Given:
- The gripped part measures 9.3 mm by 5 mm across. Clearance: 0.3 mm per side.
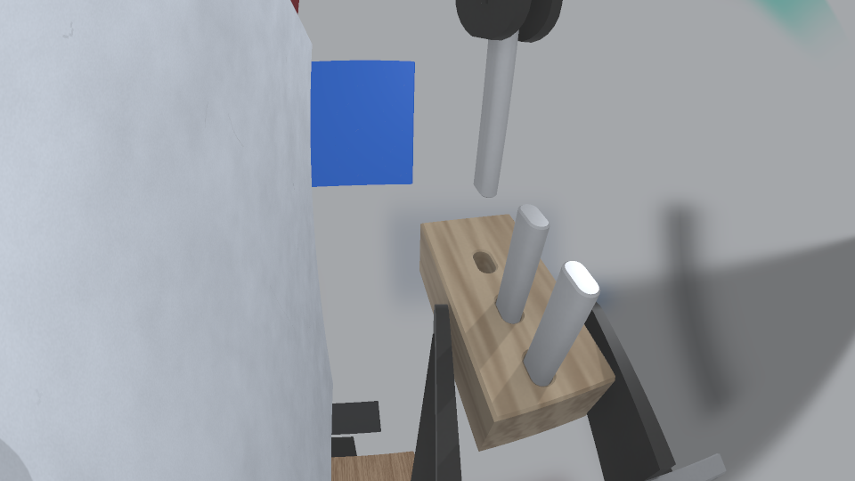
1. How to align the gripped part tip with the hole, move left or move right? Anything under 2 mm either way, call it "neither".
right
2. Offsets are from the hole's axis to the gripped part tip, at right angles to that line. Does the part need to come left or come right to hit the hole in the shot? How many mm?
Right, 3.1 mm
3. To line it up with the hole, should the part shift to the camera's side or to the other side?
the camera's side
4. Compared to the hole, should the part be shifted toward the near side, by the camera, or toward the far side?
Toward the near side, 5.3 mm.
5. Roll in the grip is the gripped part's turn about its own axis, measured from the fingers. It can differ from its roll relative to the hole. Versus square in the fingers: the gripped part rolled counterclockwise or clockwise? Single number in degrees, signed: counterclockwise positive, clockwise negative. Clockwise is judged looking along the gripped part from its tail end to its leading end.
-17
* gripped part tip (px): (484, 189)
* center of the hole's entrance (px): (484, 260)
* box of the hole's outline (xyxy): [473, 250, 496, 272]
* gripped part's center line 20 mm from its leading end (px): (493, 121)
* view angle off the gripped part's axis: 61°
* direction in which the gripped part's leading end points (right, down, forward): [-0.04, 0.78, 0.62]
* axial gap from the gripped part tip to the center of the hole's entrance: 20.8 mm
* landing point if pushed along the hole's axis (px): (476, 248)
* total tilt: 0°
